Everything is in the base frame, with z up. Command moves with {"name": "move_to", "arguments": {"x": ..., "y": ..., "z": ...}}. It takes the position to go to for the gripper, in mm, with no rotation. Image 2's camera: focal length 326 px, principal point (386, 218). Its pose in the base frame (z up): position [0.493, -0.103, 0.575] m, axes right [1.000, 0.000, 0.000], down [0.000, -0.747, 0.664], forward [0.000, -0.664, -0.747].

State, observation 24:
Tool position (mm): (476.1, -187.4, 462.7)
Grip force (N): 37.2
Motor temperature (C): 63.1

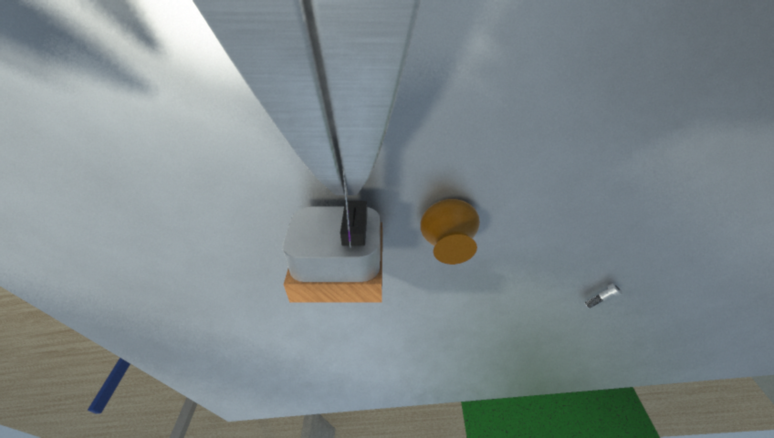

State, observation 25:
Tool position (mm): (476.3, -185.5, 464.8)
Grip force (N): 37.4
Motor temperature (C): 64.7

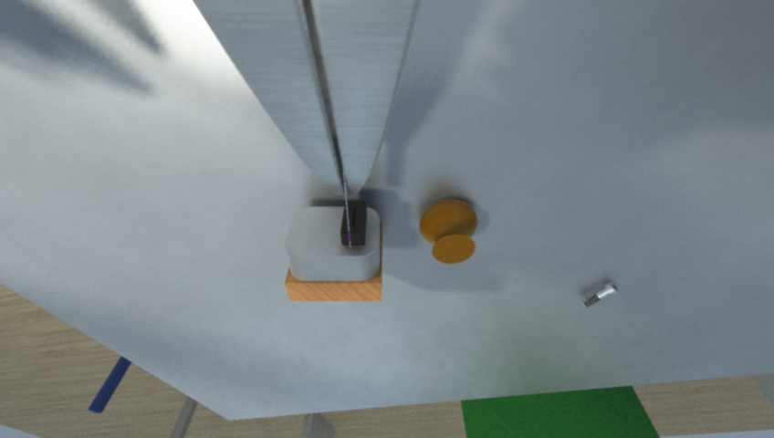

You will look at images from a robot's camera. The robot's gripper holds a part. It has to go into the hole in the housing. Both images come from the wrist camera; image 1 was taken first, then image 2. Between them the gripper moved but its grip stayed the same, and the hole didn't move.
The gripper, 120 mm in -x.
{"name": "move_to", "arguments": {"x": 356.3, "y": -185.5, "z": 464.8}}
